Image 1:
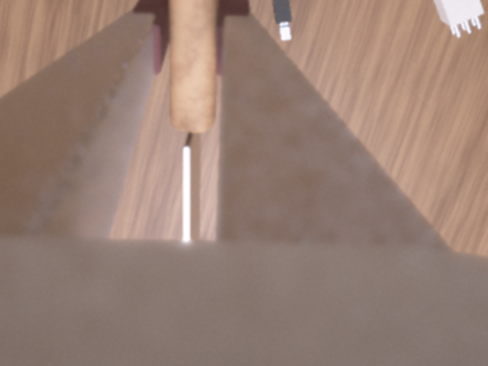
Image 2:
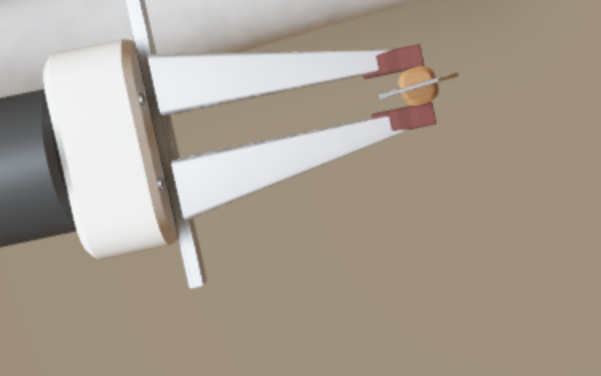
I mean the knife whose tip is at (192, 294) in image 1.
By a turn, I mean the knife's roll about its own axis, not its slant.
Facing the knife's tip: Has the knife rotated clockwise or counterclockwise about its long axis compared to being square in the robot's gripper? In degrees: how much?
Counterclockwise, 4.5°

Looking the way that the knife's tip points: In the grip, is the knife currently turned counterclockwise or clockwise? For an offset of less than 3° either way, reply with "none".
Clockwise

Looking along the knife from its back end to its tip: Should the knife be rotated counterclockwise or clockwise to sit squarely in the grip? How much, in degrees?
Counterclockwise, 4.5°
